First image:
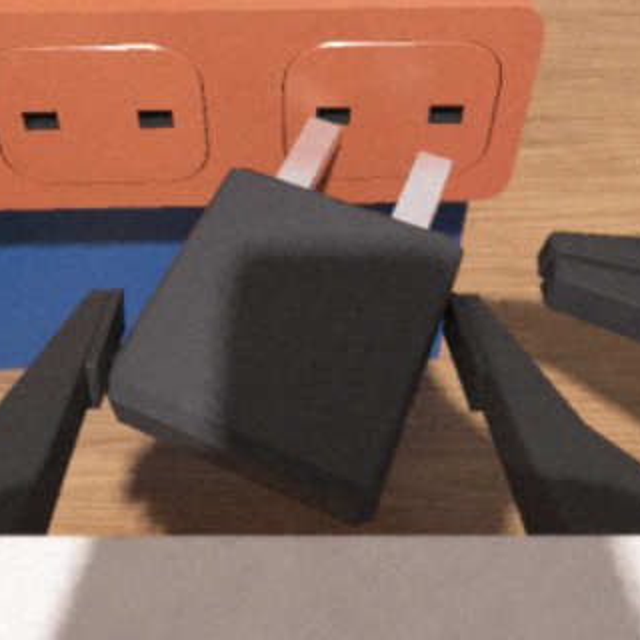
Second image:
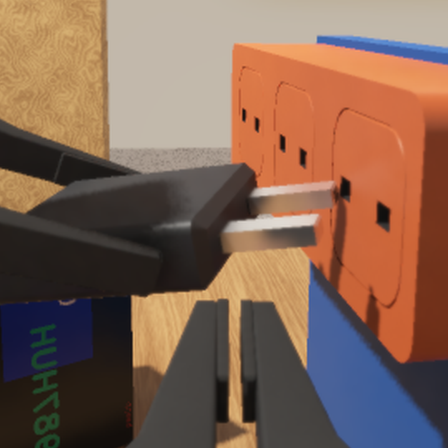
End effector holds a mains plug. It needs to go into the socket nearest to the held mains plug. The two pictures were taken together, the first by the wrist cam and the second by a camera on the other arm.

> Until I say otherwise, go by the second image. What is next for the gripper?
Tilt the mains plug's tail end 3° up in the image and 27° toward the camera, pivoting on its leading end. Twist it 2° counterclockwise, as seen from its tail end. Move the mains plug 1.4 mm up in the image and 2.9 mm toward the camera. Then guide it straight in.
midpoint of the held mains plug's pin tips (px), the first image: [379, 143]
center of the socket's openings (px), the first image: [389, 115]
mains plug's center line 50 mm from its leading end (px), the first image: [271, 371]
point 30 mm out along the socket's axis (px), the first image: [411, 224]
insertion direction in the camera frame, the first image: [-0.03, -0.64, 0.77]
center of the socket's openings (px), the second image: [363, 201]
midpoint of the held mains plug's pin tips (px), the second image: [328, 210]
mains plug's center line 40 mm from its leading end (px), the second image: [139, 227]
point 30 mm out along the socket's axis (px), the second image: [208, 206]
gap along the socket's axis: 6.0 mm
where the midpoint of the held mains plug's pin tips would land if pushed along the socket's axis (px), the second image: [358, 209]
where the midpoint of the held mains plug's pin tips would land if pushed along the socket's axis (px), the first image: [376, 124]
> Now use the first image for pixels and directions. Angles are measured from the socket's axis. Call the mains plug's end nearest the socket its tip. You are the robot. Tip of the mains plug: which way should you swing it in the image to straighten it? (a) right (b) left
b
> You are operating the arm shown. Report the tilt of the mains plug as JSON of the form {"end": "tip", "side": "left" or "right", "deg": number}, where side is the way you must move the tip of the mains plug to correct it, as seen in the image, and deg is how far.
{"end": "tip", "side": "left", "deg": 26}
